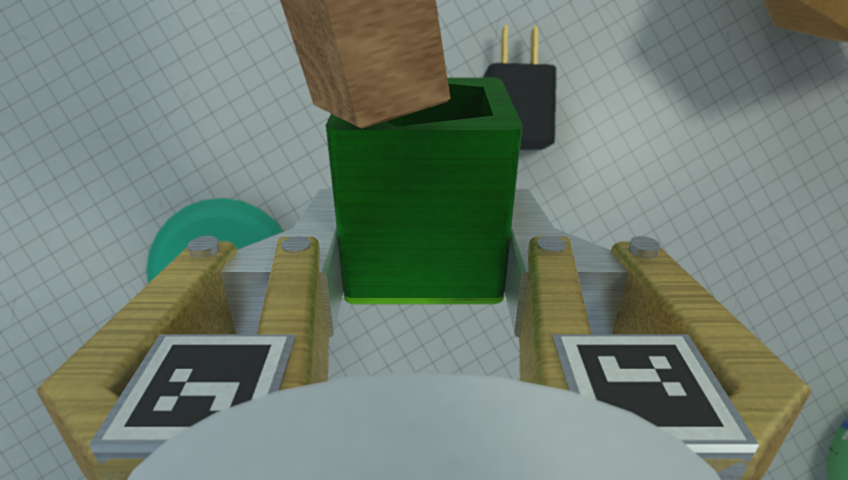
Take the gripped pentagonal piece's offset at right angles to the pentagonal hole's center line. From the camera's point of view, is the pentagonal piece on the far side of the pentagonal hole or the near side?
The near side
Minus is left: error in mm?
-6 mm
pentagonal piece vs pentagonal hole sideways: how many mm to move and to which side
6 mm, right
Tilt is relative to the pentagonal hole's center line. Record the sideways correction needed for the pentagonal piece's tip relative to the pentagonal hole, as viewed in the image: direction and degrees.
Left, 10°
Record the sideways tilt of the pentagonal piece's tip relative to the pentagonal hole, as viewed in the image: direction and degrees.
Right, 10°
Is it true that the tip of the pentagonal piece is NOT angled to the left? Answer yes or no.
yes
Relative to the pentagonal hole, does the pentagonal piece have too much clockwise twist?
No.
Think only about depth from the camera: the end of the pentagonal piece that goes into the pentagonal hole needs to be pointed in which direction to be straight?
Toward the camera
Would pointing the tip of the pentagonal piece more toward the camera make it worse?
No
